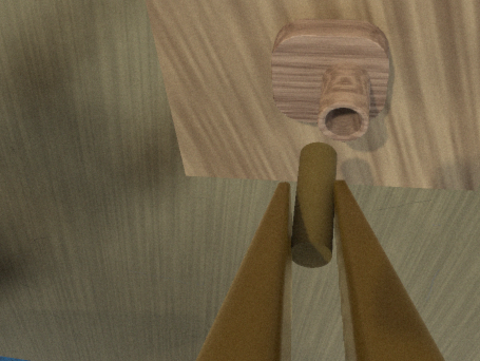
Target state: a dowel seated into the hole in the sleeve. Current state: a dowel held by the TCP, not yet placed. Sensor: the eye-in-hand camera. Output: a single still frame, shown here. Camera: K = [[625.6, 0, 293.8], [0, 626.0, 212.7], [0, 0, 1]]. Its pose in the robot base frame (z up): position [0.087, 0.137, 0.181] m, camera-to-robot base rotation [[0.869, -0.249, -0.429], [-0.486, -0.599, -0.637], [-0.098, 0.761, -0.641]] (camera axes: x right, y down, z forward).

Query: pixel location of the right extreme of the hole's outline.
[361, 125]

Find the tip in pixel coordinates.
[318, 155]

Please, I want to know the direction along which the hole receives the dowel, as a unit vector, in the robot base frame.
[0.00, 0.00, -1.00]

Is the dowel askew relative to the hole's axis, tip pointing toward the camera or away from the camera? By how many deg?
1° away

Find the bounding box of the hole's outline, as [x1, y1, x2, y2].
[324, 109, 361, 137]

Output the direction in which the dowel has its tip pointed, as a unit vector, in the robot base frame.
[-0.02, 0.00, -1.00]

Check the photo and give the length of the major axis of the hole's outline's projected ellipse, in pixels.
37

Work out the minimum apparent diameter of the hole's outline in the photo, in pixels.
28

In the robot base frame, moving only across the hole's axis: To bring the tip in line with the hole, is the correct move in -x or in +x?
+x

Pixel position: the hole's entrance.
[343, 123]

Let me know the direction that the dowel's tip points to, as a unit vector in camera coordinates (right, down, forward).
[0.08, -0.75, 0.65]

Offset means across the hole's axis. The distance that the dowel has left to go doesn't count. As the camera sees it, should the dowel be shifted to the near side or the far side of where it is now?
the near side

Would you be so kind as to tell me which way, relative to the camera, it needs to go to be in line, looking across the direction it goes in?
Toward the camera

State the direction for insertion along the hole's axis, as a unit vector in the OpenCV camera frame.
[0.10, -0.76, 0.64]

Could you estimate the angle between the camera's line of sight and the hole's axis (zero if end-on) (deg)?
42

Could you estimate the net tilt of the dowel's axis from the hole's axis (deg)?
1
